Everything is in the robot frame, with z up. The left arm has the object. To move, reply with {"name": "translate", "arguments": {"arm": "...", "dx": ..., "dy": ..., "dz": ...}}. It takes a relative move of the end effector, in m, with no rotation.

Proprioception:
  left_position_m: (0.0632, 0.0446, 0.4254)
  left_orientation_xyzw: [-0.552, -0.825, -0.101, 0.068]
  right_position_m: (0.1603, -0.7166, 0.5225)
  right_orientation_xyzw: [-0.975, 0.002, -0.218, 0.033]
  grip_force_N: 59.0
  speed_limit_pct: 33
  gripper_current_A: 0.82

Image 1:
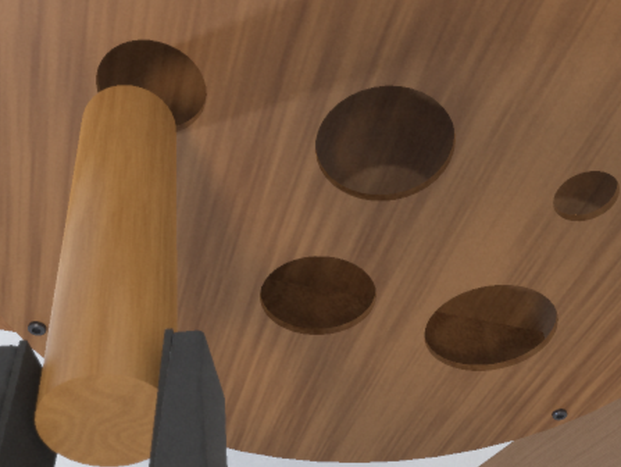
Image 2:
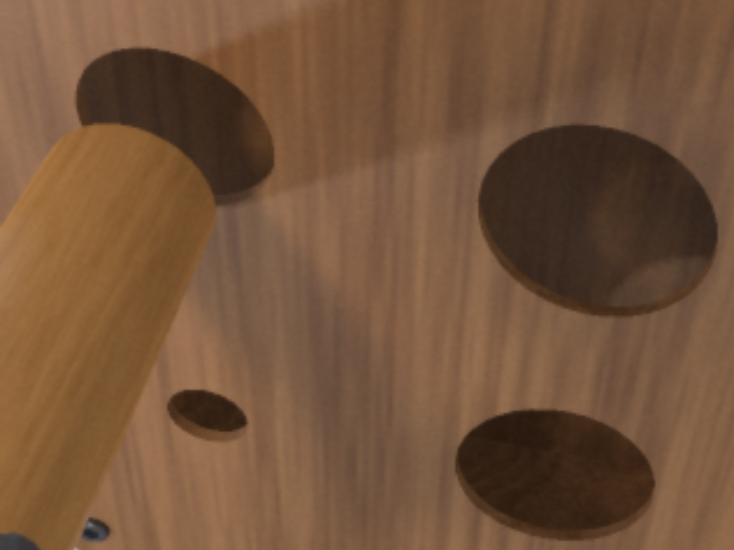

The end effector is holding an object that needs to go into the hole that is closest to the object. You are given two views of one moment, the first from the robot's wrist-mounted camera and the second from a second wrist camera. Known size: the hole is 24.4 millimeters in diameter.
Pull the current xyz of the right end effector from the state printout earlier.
(0.1603, -0.7166, 0.5225)
